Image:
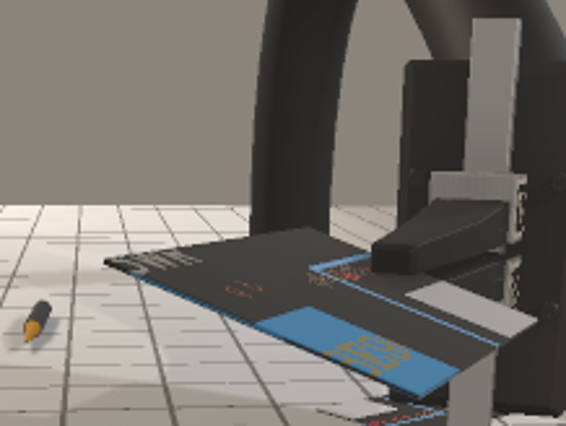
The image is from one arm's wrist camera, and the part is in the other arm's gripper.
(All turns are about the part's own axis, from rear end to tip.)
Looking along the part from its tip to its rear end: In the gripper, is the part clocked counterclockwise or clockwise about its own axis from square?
Clockwise
